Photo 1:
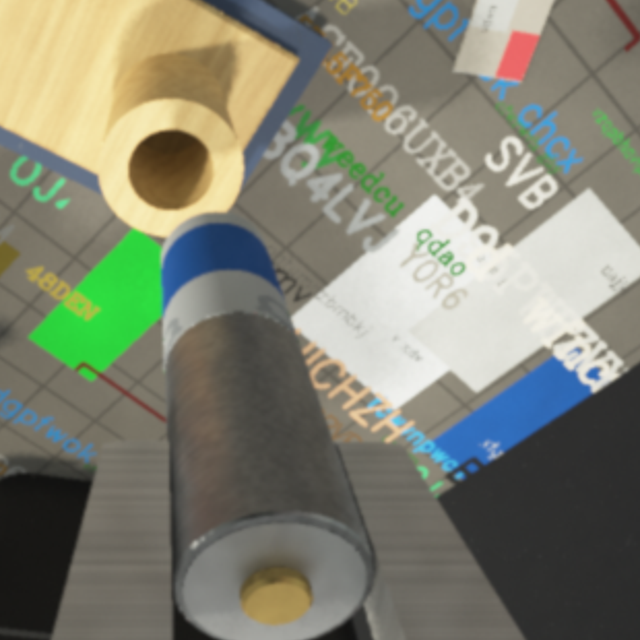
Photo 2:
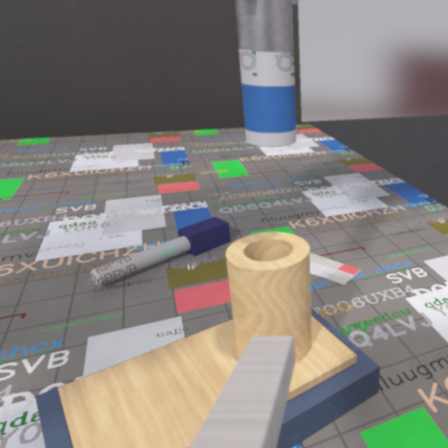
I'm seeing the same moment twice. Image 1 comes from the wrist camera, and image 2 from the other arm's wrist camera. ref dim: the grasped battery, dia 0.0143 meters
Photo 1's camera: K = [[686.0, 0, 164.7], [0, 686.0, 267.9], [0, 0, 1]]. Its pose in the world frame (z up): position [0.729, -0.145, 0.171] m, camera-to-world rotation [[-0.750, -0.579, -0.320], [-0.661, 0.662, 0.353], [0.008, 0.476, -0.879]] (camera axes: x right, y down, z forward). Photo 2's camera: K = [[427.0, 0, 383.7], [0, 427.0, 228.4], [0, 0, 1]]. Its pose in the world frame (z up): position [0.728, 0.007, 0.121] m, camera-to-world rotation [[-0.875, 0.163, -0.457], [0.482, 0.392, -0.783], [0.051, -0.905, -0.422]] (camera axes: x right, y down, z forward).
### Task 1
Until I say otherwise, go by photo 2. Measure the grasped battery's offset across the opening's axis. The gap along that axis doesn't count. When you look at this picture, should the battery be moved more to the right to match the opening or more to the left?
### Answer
left
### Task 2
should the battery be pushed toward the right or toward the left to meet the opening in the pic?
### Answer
toward the left
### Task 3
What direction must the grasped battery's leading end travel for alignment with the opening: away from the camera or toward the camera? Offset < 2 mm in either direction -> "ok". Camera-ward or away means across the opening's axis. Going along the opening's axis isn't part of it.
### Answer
Toward
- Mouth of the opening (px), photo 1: [170, 171]
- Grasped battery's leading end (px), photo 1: [213, 258]
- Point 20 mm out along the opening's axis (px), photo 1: [172, 217]
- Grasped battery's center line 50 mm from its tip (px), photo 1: [274, 587]
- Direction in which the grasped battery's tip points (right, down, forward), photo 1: [-0.02, -0.47, 0.88]
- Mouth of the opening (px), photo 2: [268, 249]
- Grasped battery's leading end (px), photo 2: [271, 141]
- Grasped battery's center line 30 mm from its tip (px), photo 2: [265, 29]
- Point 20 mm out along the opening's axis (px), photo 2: [264, 190]
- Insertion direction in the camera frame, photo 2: [-0.05, 0.91, 0.42]
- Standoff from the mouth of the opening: 33.5 mm
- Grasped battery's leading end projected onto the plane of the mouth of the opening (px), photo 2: [277, 242]
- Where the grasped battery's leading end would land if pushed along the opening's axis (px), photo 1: [200, 171]
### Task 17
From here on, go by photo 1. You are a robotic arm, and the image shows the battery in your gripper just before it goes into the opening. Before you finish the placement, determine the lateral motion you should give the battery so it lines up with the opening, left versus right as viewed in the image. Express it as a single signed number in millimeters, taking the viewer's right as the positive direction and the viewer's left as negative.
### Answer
-5.2 mm
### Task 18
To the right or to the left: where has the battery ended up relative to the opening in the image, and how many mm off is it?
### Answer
To the right, 5.2 mm
